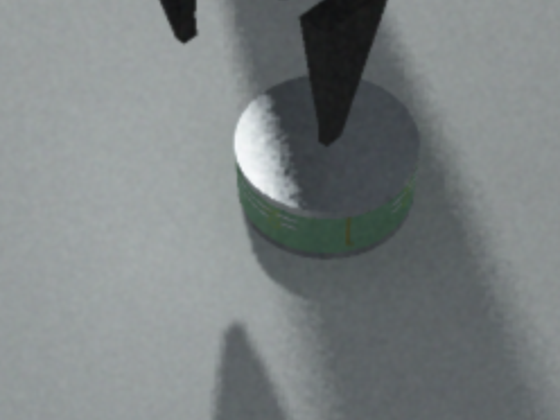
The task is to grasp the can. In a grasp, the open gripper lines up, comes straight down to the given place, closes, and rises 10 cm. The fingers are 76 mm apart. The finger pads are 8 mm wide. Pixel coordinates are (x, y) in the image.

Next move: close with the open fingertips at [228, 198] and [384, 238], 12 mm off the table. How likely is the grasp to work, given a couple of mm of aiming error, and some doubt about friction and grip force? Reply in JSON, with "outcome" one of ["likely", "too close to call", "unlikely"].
{"outcome": "too close to call"}
